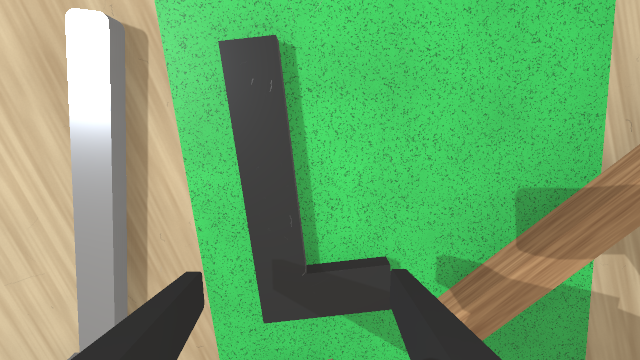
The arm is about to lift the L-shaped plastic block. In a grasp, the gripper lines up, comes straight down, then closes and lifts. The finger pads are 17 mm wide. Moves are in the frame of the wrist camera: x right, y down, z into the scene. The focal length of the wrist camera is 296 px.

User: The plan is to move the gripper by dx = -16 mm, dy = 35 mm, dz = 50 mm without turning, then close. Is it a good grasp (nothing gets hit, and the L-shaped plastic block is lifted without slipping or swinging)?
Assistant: No

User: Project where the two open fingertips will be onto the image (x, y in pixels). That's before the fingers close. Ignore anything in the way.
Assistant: (209, 317) and (343, 315)
